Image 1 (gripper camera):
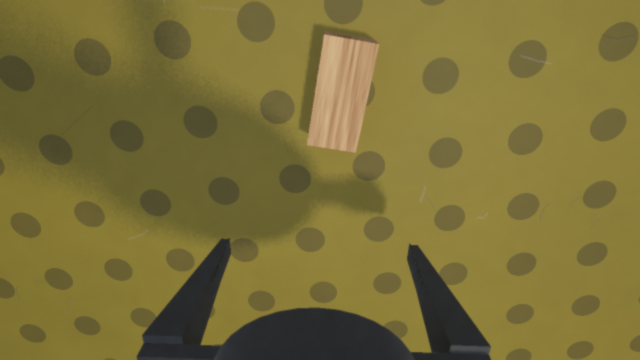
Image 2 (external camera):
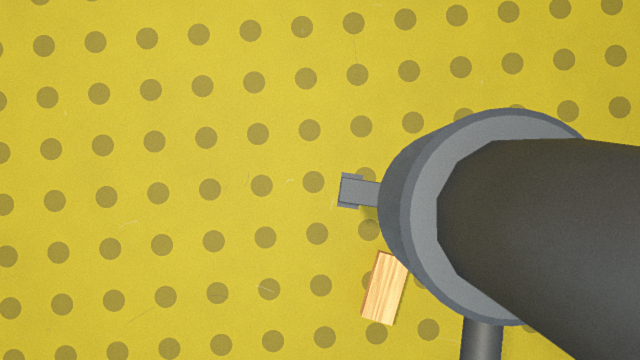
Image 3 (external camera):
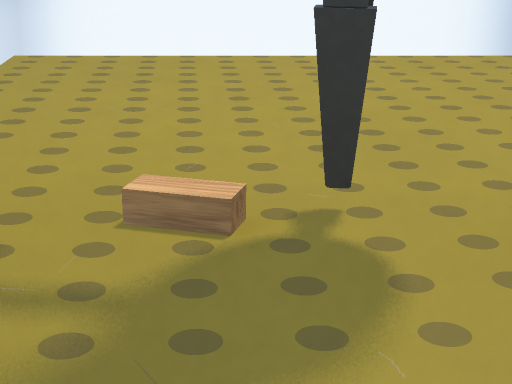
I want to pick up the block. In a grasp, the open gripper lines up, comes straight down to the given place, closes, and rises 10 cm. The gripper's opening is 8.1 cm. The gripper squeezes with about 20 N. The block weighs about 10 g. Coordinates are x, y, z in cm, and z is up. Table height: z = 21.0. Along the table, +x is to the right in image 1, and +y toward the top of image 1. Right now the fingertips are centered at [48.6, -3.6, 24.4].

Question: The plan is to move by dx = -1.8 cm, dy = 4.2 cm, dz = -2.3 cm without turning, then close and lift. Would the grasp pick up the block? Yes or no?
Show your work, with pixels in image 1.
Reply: Open fingertips: [192, 140] and [367, 146]
Their height above the table: 1.1 cm
Way in: clear.
The fingers overlap it by 0.4 cm from their tips.
They meet a corner or a slope.
That's too steep for friction to hold.
Answer: No
